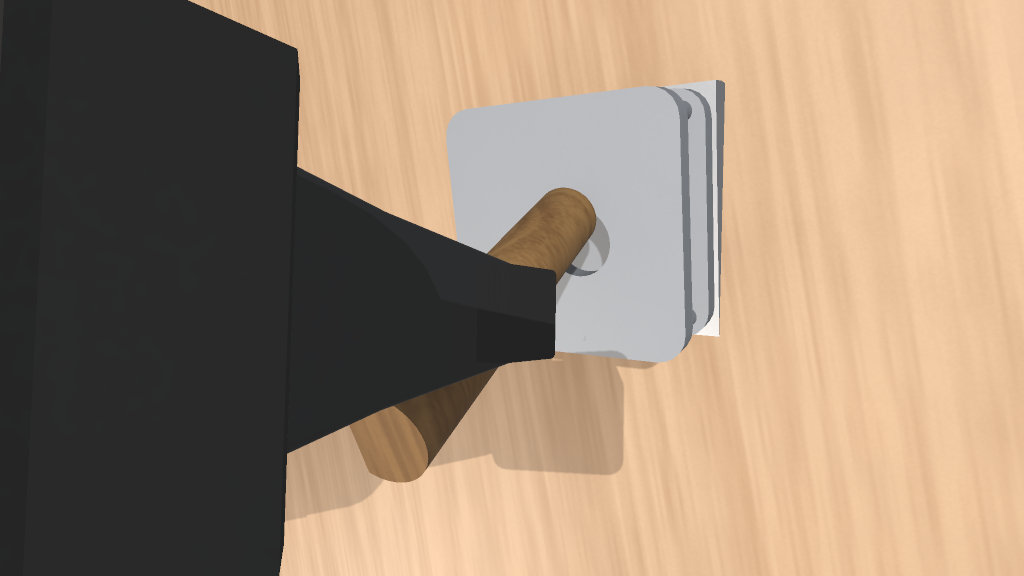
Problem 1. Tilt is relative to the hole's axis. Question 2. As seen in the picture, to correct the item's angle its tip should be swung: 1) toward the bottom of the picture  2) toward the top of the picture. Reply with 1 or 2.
1
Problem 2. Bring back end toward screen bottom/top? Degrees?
Toward screen top, 15°
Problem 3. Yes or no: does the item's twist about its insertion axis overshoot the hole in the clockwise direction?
No
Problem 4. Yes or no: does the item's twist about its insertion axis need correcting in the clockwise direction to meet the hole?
Yes
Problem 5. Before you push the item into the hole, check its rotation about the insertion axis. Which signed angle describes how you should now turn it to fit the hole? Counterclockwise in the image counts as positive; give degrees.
-3°
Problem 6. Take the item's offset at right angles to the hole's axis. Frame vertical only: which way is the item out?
Toward the top
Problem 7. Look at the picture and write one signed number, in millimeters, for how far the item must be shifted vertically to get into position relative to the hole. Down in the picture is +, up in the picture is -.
+6.5 mm
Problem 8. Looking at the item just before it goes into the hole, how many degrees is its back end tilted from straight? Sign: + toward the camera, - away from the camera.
+3°
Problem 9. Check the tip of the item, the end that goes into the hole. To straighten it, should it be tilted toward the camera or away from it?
Toward the camera
